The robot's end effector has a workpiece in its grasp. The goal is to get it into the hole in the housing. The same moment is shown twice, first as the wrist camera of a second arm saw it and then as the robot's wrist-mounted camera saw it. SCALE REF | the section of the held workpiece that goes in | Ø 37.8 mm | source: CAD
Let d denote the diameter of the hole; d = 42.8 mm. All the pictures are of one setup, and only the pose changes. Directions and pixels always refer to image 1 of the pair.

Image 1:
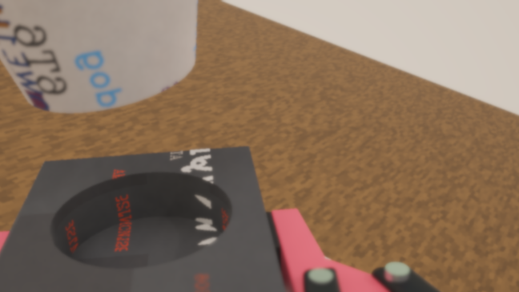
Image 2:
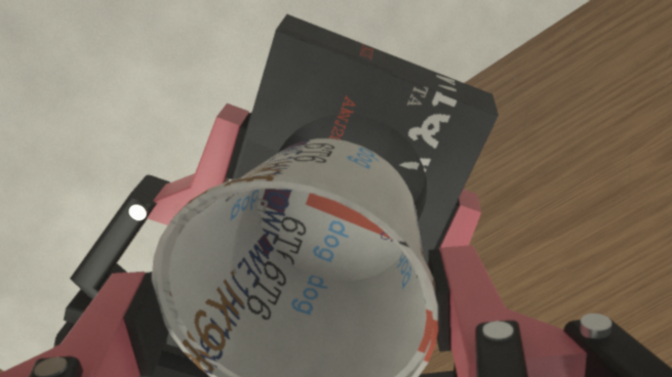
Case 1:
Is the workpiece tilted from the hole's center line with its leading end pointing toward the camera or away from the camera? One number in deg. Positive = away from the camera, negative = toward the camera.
+4
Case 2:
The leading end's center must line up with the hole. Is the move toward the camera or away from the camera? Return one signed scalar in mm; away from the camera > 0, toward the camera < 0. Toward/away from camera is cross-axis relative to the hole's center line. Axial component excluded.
-8.5
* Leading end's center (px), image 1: [110, 72]
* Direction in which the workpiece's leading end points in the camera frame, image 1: [0.14, 0.80, 0.58]

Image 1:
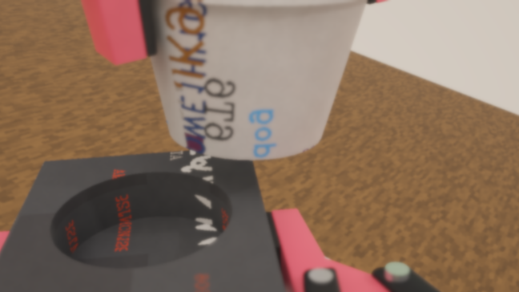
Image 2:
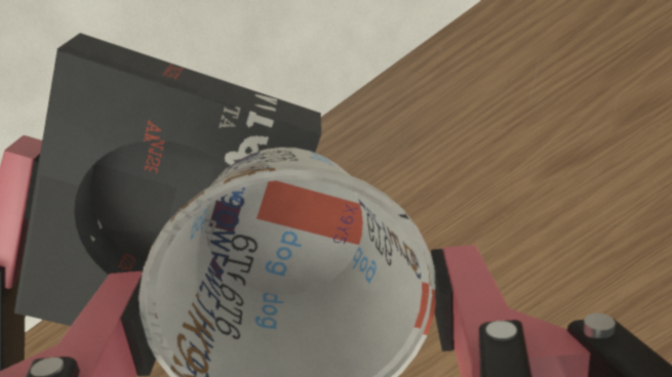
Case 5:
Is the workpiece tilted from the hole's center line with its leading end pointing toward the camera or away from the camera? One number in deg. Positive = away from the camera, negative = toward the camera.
-2
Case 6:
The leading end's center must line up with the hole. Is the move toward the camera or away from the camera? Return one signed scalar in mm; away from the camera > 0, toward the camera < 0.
-14.2
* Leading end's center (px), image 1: [245, 129]
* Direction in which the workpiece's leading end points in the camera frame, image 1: [-0.01, 0.88, 0.47]
